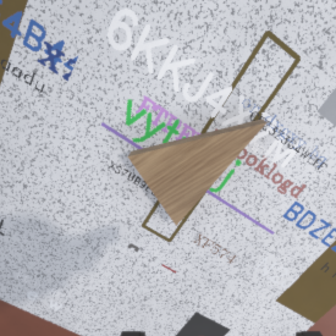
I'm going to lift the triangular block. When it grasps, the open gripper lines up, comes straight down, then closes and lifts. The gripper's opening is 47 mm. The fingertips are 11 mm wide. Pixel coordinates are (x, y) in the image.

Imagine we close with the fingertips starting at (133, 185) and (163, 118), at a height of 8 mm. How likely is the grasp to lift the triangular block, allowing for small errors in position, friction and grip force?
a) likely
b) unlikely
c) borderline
c
